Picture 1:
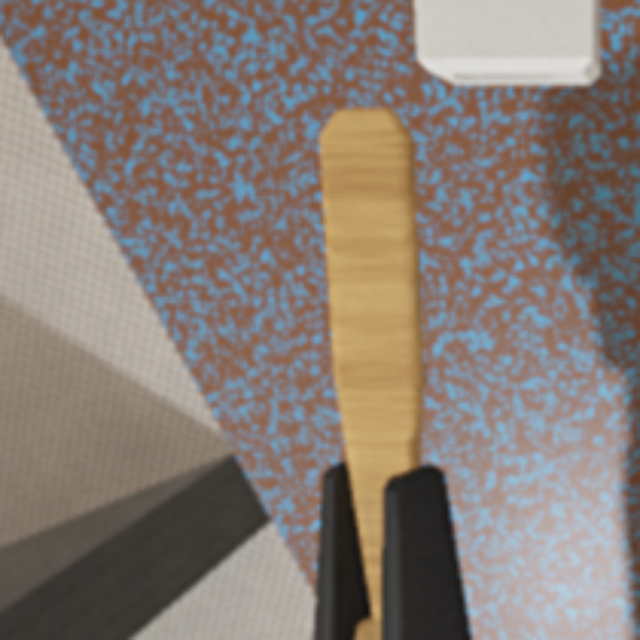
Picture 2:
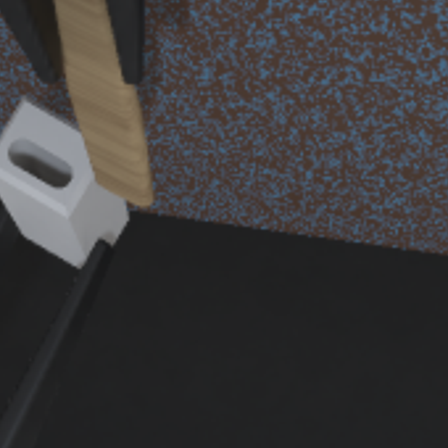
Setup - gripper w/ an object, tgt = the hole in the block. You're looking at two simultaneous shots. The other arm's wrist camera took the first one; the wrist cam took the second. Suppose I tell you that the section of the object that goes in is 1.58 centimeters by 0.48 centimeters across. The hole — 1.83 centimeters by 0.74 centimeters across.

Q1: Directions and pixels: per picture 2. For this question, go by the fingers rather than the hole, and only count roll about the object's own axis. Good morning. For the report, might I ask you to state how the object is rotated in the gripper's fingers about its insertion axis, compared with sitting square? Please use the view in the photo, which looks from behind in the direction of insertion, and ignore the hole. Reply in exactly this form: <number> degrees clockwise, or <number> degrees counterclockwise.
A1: 25 degrees clockwise
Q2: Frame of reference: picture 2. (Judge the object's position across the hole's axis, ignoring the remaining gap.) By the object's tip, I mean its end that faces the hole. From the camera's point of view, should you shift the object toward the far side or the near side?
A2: The far side
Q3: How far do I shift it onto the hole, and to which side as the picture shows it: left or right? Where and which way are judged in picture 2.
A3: 18.0 mm to the left
